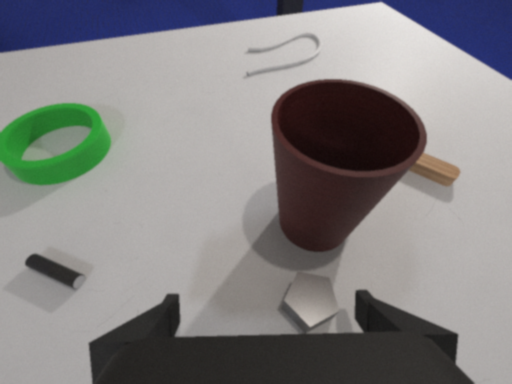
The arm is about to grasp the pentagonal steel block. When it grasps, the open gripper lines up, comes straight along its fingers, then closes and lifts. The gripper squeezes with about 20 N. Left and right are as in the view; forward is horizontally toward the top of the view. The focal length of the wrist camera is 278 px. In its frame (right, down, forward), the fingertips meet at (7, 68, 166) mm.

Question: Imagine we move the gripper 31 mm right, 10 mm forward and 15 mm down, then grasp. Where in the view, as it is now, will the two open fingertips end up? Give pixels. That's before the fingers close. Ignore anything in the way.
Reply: (234, 298) and (391, 294)

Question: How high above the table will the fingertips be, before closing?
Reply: 12 mm

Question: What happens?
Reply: It's held firmly, and lifts cleanly.

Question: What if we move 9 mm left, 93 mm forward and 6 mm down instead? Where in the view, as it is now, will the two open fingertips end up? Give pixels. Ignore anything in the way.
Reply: (189, 190) and (316, 189)
